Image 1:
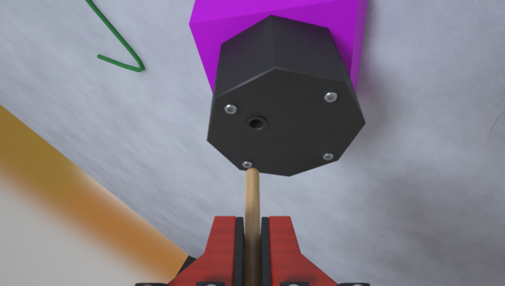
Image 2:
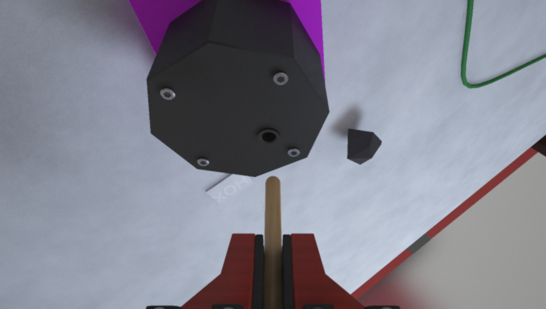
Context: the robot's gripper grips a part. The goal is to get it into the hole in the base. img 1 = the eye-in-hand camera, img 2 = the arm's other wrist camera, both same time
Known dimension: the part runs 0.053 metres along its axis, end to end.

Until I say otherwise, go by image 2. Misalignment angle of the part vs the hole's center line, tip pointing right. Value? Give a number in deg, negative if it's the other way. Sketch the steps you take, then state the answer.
Tip at (273,177)
30 mm back along its center line: (273,264)
If it were straight, that would be at (273,264)
The difference has a component of 0.0 px right
At about 3.59 px/mm, that's 0.0 / 3.59 = 0.0 mm
Its rear end leans asin(0.0 / 30) = 0° that way
Final answer: 0
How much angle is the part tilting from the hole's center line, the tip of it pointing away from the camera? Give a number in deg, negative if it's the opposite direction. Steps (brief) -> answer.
Tip at (273,177)
30 mm back along its center line: (273,264)
If it were straight, that would be at (273,264)
The difference has a component of 0.0 px away from the camera
At about 1.4 px/mm, that's 0.0 / 1.4 = 0.0 mm
Its rear end leans asin(0.0 / 30) = 0° that way
Final answer: 0
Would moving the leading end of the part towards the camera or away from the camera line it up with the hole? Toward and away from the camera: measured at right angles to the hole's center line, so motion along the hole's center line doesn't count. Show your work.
Image 2: tip at (273,177), hole at (268,137)
Image 1: tip at (252,169), hole at (256,124)
Let g be the gap along the axis, d the offset away from image 2's camera, and s the offset to the right in image 2
s ≈ 1.6 mm
In image 2 it looks 13.4 mm out along the axis: 0.73 g + 0.69 d - 0.01 s = 13.4
In image 1 it looks 16.4 mm out along the axis: 0.72 g - 0.69 d - 0.02 s = 16.4
Solving: g = 20.6 mm, d = -2.3 mm
Final answer: away
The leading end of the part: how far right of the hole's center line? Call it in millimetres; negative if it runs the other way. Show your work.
Tip at (273,177), hole at (268,137)
Gap along the axis ≈ 20.6 mm
Pushed straight in, it lands at (273,133)
Its miss has a component of 4.3 px right
Scale that way ≈ 2.62 px/mm
Offset = 4.3 / 2.62 = 1.6 mm
Final answer: +1.6
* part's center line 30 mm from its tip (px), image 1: (252,248)
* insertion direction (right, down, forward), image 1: [0.00, -0.76, 0.65]
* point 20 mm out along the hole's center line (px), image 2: (268,180)
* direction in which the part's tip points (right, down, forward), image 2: [0.00, -0.76, 0.65]
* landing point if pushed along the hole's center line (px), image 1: (252,128)
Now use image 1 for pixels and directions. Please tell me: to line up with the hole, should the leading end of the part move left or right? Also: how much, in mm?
right, 1.7 mm
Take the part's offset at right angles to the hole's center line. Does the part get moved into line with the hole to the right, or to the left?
right
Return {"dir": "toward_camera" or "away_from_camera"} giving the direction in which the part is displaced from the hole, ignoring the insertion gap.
{"dir": "away_from_camera"}
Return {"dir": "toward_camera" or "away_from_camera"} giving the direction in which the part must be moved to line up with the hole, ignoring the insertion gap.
{"dir": "toward_camera"}
